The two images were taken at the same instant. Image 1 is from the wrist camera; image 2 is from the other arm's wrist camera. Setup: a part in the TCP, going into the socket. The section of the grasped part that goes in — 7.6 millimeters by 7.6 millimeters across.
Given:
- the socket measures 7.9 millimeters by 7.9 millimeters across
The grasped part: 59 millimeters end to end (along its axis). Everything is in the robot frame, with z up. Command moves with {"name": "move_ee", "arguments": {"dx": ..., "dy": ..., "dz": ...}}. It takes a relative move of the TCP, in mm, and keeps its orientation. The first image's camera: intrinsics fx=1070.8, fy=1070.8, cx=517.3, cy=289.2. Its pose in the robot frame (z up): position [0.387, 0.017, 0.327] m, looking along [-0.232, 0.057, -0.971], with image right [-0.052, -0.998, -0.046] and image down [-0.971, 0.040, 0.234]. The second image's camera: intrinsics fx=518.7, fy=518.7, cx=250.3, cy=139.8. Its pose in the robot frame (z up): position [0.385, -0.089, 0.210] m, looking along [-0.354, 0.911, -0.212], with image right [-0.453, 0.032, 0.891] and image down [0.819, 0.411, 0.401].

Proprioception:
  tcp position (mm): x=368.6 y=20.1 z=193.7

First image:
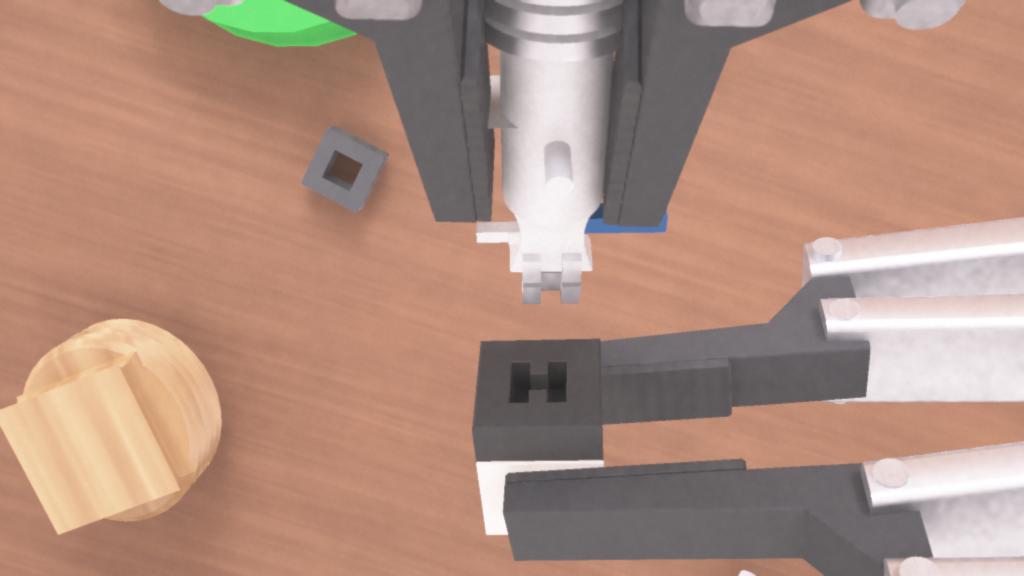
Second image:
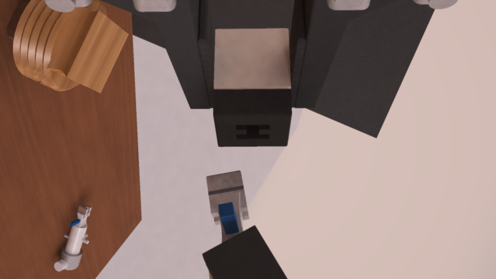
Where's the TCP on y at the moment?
20.1
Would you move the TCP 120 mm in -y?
{"name": "move_ee", "arguments": {"dx": 0.0, "dy": -120.0, "dz": 0.0}}
